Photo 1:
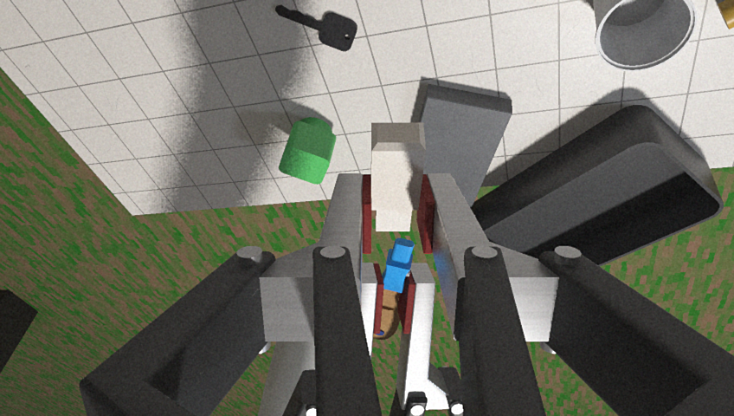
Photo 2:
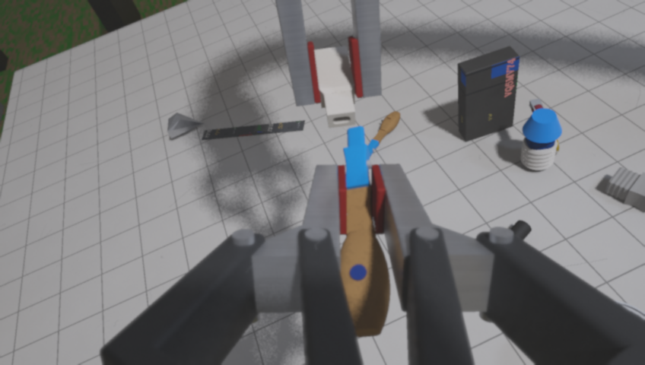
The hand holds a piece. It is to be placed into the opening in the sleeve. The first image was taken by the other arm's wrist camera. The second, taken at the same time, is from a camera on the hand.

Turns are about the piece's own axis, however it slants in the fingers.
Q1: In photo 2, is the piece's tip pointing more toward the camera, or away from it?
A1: away
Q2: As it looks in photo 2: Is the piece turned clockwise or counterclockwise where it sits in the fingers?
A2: counterclockwise
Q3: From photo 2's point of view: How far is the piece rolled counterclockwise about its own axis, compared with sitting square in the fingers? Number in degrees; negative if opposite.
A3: 15
